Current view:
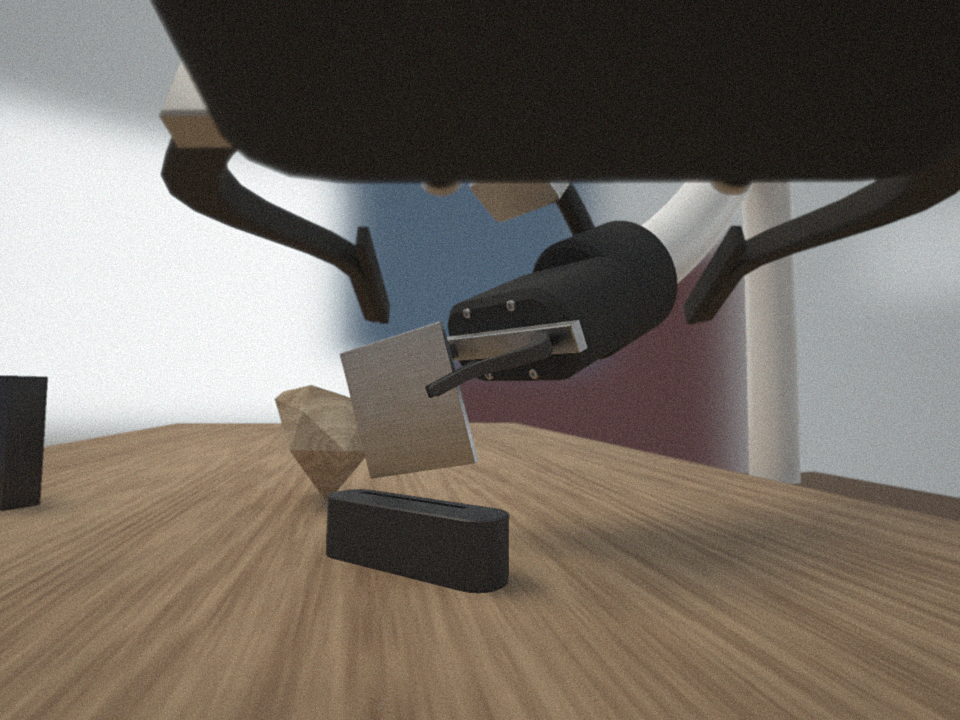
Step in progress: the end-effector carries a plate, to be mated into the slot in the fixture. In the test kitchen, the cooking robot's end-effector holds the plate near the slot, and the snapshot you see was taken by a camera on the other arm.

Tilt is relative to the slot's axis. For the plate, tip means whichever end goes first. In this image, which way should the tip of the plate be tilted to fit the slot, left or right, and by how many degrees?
Left, 15 degrees

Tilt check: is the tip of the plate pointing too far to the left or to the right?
right

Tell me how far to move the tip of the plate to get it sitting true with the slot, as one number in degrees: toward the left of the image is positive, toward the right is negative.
15°

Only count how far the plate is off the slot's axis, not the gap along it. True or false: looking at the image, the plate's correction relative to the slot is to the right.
False

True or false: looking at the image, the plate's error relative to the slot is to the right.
True

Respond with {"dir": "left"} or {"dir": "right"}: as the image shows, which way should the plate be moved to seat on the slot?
{"dir": "left"}

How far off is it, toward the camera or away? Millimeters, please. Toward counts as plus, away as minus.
+4.5 mm

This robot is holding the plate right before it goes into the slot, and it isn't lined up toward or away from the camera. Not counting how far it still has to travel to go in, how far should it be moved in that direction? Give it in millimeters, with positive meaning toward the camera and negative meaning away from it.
-4.5 mm
